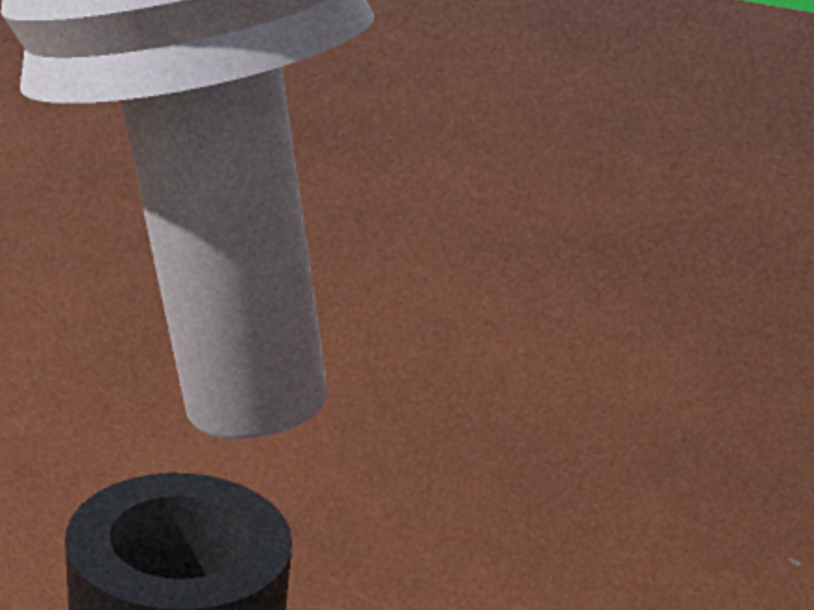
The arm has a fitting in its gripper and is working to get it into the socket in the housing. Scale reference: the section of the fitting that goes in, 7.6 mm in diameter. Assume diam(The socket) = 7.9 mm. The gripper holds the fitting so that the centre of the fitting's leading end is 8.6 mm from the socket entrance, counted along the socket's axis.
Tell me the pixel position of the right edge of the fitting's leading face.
(328, 394)

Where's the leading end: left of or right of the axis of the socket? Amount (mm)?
right, 4.0 mm

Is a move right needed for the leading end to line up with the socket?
no

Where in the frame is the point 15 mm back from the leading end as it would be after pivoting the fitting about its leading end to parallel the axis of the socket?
(275, 124)

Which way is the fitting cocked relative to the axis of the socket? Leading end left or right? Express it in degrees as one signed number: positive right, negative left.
12

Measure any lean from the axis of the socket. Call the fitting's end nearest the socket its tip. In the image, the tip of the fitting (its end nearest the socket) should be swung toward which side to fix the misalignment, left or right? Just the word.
left

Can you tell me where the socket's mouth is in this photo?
(178, 535)

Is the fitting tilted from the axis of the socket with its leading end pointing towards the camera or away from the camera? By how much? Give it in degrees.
towards, 4 degrees

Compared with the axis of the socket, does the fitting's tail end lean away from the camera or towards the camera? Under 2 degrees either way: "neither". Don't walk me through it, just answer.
away

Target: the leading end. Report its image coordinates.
(257, 405)

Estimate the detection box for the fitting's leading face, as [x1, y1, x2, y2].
[188, 373, 328, 440]

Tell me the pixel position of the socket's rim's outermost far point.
(181, 496)

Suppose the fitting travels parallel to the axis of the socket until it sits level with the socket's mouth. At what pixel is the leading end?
(249, 535)

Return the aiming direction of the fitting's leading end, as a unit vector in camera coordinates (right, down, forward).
[0.19, 0.84, 0.51]

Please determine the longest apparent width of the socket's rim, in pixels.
138 px

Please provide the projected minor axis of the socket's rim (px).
83 px

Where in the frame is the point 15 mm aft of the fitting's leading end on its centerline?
(207, 122)

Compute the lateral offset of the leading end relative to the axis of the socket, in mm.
4.1 mm
